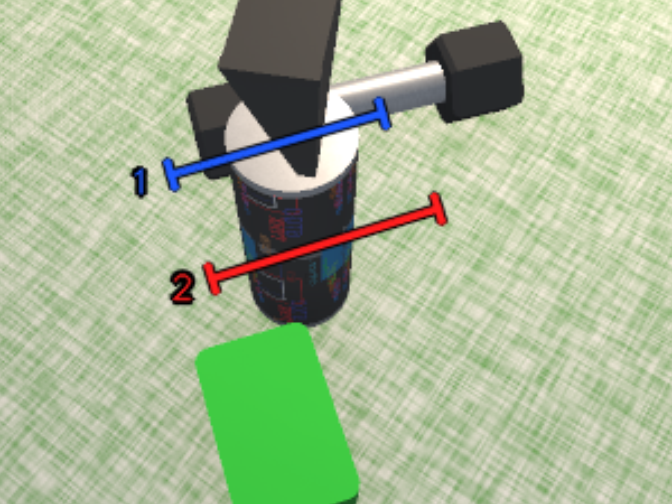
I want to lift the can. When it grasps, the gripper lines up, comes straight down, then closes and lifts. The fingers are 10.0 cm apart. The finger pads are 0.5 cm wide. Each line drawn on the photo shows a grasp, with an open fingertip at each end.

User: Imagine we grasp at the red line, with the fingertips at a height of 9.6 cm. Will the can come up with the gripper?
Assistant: No
